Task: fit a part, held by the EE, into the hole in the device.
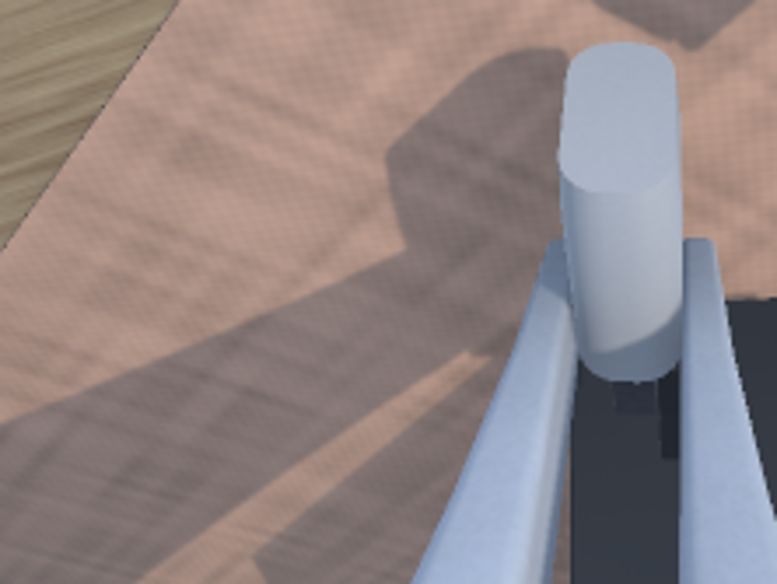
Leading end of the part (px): (636, 364)
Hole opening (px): (679, 407)
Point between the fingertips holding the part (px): (633, 268)
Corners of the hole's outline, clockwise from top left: (654, 361), (696, 358), (706, 457), (661, 460)
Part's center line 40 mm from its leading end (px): (619, 117)

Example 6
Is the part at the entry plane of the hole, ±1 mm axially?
No
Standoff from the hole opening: 9.5 mm
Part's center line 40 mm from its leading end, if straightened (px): (612, 106)
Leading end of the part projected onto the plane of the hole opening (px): (641, 411)

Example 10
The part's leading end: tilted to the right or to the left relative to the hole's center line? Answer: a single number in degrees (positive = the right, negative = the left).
-1

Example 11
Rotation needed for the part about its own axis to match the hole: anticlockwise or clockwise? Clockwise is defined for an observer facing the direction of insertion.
Anticlockwise

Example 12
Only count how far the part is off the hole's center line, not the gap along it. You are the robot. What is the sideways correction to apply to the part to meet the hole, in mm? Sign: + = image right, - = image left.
+4.4 mm

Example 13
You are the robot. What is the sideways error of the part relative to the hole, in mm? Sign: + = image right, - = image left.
-4.4 mm

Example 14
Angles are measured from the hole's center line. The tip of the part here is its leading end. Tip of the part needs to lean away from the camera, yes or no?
No

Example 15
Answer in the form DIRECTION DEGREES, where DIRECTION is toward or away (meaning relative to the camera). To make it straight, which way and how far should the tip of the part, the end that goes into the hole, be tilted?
toward 2
